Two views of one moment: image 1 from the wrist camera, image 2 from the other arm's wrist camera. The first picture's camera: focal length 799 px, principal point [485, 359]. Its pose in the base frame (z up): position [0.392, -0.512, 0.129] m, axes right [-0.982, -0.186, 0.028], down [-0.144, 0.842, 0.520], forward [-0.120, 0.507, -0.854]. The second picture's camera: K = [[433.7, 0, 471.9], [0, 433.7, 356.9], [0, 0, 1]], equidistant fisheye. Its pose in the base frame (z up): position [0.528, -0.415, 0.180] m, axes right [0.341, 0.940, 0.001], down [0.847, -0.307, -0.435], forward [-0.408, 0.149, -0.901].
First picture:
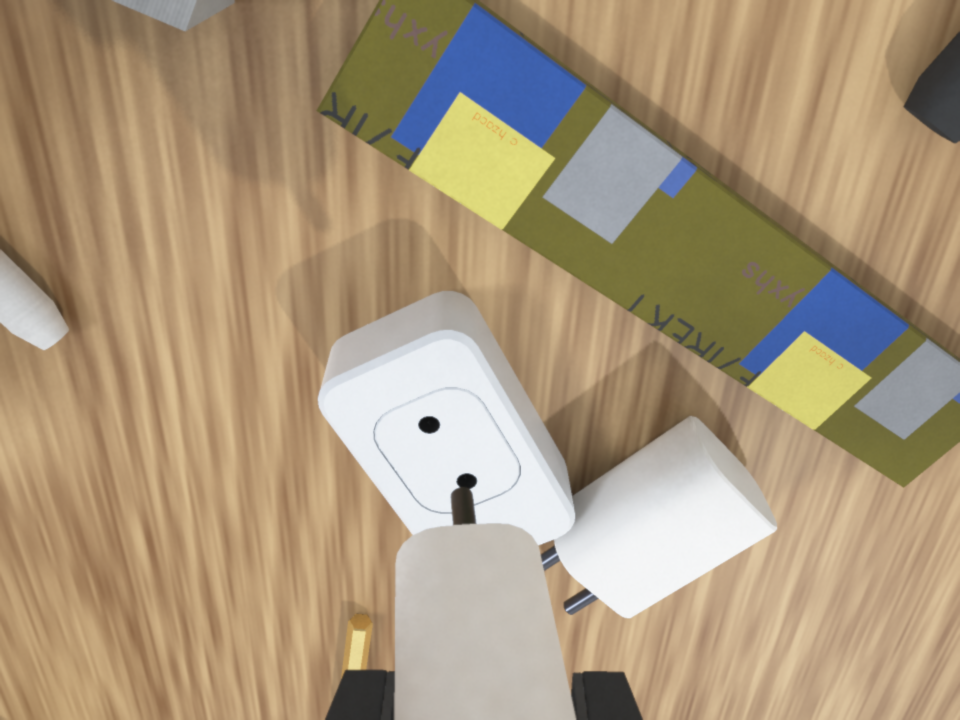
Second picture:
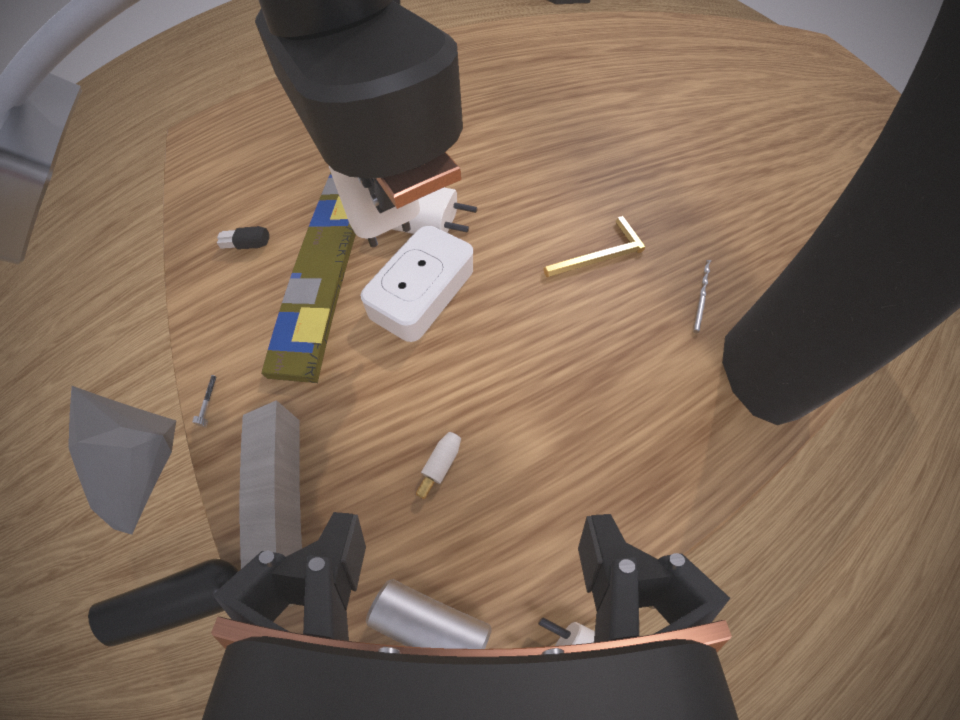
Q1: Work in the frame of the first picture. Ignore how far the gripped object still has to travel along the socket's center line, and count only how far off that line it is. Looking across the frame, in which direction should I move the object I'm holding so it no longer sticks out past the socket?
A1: To the left.

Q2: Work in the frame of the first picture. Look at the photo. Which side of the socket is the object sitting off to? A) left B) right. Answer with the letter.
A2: B

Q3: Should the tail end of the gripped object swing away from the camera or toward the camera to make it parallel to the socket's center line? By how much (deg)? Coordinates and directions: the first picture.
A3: Away, 2°

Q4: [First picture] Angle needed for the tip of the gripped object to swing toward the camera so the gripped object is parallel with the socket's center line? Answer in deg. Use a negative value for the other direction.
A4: 2

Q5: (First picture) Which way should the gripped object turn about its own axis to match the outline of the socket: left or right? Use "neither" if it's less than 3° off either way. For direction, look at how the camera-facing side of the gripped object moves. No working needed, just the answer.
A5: Left

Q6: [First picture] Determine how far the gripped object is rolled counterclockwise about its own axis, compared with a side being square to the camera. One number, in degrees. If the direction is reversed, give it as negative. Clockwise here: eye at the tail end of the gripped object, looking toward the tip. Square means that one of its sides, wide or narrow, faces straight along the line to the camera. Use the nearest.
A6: -4

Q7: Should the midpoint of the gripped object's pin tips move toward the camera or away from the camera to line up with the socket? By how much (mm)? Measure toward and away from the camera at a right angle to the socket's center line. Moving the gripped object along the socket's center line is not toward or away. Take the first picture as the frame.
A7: Away, 7 mm

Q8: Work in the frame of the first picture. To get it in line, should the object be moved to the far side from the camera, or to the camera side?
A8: To the far side from the camera, 7 mm.

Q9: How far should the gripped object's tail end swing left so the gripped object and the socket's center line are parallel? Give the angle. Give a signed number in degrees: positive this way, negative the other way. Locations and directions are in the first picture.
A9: 4

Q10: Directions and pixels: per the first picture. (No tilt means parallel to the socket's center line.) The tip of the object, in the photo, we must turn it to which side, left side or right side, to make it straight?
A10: right
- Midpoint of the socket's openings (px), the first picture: [448, 453]
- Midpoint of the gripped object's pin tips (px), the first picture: [462, 532]
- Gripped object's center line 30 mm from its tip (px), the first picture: [474, 657]
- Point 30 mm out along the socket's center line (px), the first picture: [446, 544]
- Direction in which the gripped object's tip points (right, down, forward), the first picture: [-0.09, -0.50, 0.86]
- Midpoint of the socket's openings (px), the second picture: [412, 274]
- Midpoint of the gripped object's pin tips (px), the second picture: [390, 237]
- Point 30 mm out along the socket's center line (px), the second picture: [405, 240]
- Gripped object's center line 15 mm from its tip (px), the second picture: [384, 216]
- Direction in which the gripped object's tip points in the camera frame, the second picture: [0.06, 0.47, 0.88]
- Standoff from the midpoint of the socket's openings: 34 mm
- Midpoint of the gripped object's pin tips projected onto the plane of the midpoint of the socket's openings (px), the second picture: [399, 275]
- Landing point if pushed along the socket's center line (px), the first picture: [461, 430]
